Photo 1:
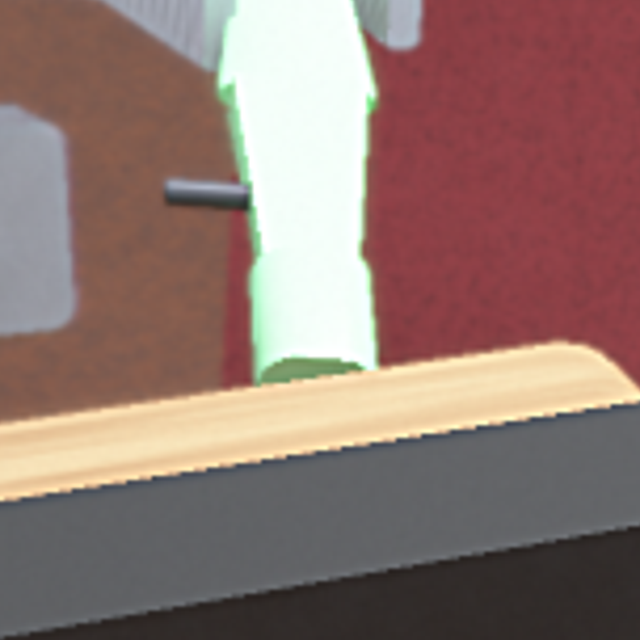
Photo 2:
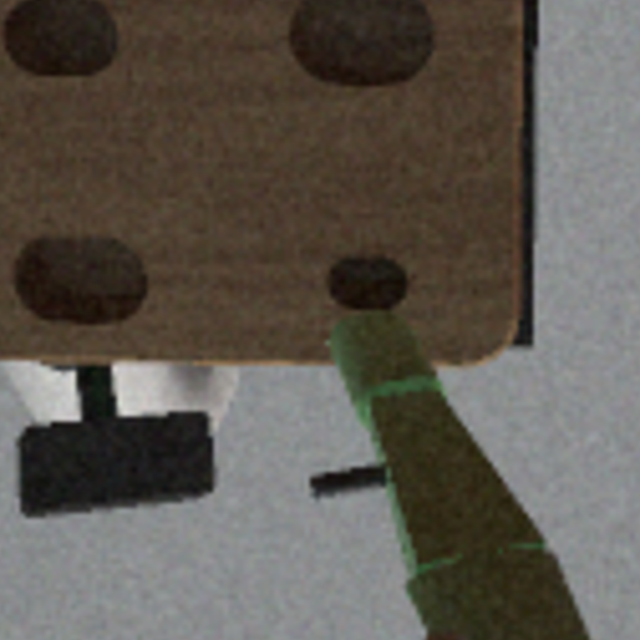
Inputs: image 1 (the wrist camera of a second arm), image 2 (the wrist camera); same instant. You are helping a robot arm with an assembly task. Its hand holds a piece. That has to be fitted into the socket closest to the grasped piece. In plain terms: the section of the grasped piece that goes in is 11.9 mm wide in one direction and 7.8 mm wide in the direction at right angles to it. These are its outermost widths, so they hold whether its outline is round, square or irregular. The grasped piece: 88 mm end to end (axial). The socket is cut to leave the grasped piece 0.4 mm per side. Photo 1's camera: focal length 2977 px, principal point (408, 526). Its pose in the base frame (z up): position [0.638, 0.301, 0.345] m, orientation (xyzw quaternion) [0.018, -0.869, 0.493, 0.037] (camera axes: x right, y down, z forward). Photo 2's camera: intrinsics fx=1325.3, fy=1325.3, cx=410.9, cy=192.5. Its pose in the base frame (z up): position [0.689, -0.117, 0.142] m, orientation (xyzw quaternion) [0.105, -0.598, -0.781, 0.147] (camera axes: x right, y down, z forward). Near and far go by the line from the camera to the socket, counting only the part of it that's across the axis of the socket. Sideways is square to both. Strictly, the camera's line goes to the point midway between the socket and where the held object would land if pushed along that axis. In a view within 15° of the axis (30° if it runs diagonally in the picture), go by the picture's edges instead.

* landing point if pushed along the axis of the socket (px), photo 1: (411, 495)
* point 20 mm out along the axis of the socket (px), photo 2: (352, 330)
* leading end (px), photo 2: (369, 335)
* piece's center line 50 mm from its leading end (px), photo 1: (296, 91)
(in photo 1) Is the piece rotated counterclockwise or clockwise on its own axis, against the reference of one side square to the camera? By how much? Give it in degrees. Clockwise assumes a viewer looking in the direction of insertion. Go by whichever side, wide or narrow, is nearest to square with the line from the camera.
counterclockwise, 9 degrees
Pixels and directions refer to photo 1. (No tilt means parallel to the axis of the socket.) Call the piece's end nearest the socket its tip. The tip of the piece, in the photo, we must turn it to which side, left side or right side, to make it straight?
right
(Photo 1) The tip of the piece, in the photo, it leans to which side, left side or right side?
left
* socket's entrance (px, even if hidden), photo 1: (386, 500)
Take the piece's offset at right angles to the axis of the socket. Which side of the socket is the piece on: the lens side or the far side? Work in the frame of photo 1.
the far side
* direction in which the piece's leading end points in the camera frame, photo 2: [-0.28, -0.44, 0.86]
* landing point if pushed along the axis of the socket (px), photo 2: (383, 284)
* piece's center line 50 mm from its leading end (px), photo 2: (485, 581)
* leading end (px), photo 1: (316, 387)
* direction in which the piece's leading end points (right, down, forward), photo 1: [0.07, 0.68, -0.73]
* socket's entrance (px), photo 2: (367, 283)
